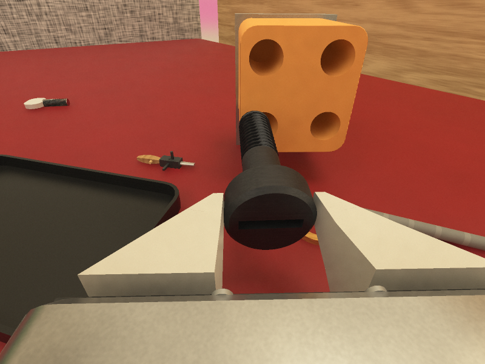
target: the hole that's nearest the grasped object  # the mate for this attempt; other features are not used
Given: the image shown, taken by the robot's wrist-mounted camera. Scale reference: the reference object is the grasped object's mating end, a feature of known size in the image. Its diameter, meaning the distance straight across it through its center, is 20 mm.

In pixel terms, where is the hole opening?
(262, 126)

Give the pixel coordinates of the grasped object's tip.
(254, 124)

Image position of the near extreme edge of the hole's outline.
(260, 112)

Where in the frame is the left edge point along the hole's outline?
(248, 129)

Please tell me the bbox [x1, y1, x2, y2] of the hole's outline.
[248, 112, 277, 140]

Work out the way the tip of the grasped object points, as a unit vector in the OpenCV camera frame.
[-0.05, -0.64, 0.76]

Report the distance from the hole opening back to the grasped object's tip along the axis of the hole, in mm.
12 mm

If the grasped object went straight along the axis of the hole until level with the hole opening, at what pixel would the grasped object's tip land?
(252, 117)

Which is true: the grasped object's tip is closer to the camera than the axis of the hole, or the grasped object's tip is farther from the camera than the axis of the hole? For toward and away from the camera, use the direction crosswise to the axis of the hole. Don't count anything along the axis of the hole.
Closer

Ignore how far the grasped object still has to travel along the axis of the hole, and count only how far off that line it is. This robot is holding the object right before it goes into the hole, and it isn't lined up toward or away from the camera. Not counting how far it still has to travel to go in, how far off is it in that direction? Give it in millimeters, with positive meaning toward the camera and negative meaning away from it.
+8 mm

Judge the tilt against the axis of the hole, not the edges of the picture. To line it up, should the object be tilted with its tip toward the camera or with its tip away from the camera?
Tilt it 6.5° with its tip away from the camera.

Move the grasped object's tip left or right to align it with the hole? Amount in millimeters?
Right, 5 mm
